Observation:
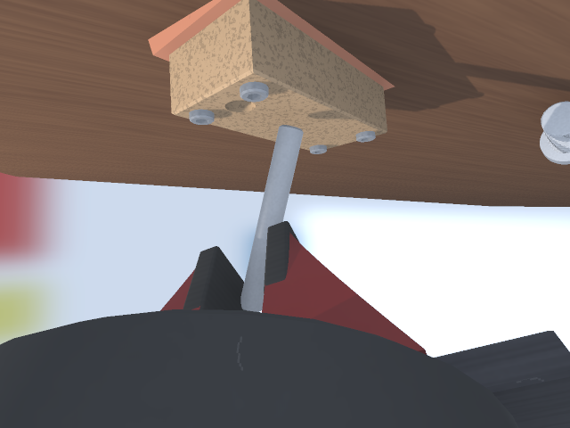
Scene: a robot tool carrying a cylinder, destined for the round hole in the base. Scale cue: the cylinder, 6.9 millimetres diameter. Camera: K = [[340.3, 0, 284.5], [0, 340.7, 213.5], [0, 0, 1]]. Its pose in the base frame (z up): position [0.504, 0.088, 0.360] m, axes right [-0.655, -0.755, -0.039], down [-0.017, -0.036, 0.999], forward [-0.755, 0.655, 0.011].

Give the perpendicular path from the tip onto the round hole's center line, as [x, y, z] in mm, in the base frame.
[14.4, 4.6, 0.6]
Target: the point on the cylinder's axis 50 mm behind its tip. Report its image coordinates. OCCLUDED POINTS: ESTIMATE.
(252, 300)
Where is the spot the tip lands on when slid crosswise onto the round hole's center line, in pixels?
(241, 120)
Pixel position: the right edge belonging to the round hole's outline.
(255, 105)
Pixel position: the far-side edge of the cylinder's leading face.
(291, 129)
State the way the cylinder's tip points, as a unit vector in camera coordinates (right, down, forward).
[0.22, -0.97, -0.09]
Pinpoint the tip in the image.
(291, 127)
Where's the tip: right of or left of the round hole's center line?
Right
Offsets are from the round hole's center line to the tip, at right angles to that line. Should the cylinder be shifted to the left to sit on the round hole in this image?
Yes
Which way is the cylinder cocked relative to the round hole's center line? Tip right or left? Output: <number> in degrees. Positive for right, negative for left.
16
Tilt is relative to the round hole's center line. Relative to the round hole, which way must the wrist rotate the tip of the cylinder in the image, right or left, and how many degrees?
Left, 16 degrees
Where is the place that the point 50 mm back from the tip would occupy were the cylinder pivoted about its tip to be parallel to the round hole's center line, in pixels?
(304, 312)
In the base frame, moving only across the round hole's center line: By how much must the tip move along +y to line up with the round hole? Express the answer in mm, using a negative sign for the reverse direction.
4.6
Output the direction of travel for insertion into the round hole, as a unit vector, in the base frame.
[0.00, 0.14, -0.99]
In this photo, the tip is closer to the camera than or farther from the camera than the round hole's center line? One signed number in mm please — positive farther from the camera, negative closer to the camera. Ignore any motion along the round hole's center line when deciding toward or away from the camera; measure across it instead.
7.4
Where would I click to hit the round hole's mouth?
(240, 106)
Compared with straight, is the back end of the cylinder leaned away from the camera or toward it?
Away from the camera
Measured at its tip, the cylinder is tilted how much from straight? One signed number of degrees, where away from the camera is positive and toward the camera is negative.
-10°
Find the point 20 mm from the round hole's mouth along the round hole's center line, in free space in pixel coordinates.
(244, 184)
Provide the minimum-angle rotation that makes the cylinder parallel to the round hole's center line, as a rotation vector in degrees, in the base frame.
[19, -4, -1]
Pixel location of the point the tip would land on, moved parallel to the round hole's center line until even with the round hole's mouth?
(290, 114)
